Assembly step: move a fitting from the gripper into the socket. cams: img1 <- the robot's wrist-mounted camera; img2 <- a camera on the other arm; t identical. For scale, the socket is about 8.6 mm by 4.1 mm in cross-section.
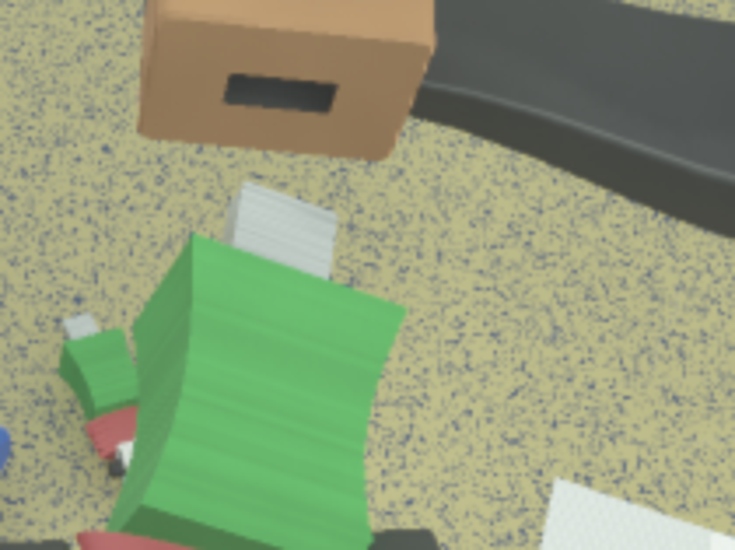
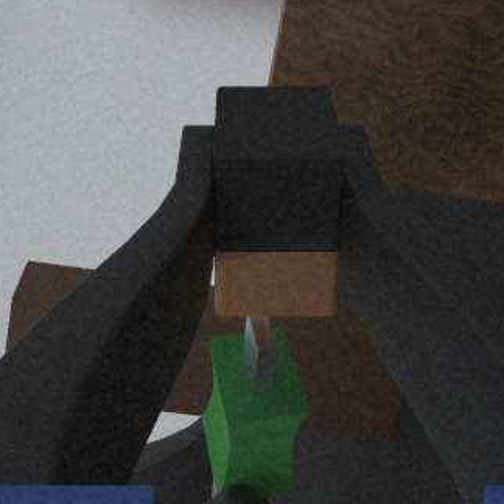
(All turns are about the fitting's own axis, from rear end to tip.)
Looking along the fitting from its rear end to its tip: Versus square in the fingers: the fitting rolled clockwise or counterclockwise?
Clockwise

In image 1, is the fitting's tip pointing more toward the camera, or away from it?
Away

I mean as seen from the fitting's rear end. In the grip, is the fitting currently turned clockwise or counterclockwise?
Clockwise
